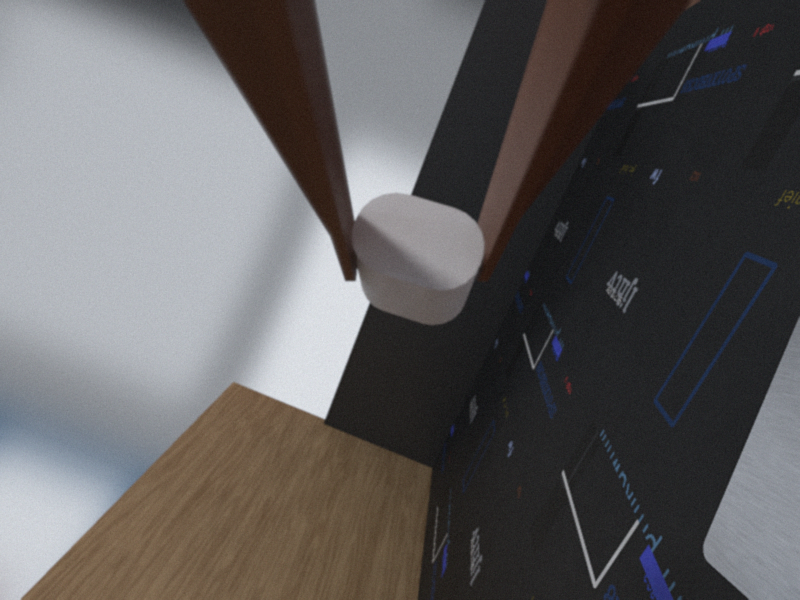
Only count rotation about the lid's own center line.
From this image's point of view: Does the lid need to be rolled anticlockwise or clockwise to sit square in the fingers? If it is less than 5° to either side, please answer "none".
Anticlockwise
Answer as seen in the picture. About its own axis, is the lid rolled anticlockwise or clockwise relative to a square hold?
Clockwise
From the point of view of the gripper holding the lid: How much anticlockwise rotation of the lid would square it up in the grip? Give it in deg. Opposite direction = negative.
19
